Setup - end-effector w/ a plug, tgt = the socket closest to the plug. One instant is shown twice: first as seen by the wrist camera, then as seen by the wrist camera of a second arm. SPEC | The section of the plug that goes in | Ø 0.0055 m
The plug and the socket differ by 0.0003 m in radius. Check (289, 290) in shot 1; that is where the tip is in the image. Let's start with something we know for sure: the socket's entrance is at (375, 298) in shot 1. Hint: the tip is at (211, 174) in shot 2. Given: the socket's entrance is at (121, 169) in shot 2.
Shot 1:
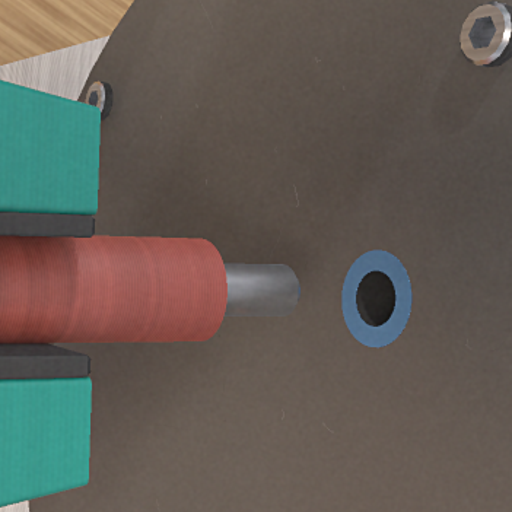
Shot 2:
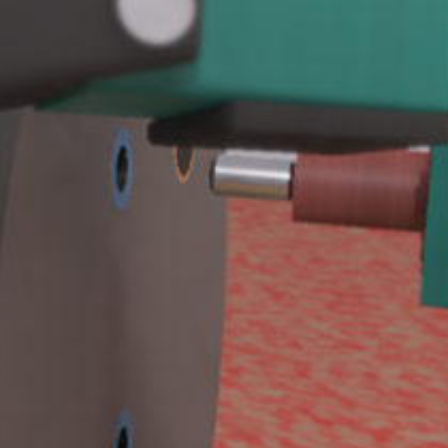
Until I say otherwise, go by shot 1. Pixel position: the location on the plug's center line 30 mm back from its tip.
(27, 288)

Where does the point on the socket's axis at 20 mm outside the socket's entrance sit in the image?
(225, 288)

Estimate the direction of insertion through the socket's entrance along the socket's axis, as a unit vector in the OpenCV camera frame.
[0.91, 0.08, 0.41]

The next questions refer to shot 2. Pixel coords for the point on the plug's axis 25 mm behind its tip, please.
(405, 190)

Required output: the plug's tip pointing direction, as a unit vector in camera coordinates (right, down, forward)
[-1.00, -0.08, 0.04]

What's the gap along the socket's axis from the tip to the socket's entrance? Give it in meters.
0.0118 m

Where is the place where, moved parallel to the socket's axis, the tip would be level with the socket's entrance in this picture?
(121, 170)

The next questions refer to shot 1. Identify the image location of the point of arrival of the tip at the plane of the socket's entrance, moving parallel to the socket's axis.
(375, 296)

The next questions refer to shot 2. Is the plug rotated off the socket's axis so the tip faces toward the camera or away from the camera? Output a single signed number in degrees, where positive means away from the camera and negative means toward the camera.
-3.4

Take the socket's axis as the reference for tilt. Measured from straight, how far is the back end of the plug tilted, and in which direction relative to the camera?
3.4°, away from the camera
